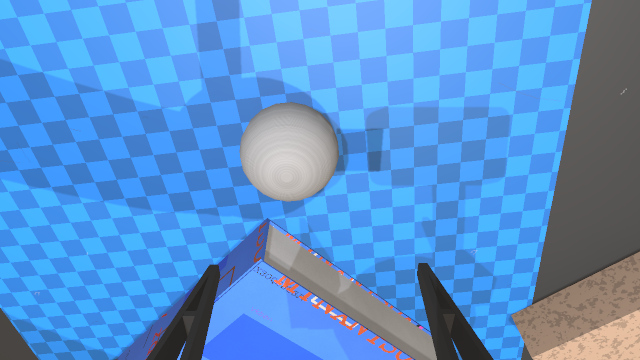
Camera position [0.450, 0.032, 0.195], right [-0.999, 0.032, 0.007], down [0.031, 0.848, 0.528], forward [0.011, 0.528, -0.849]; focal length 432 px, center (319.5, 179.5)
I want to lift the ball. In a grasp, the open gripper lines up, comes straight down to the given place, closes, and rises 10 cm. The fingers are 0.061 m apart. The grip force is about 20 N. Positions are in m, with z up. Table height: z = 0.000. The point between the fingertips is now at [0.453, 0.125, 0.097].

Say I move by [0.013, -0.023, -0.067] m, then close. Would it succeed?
No.
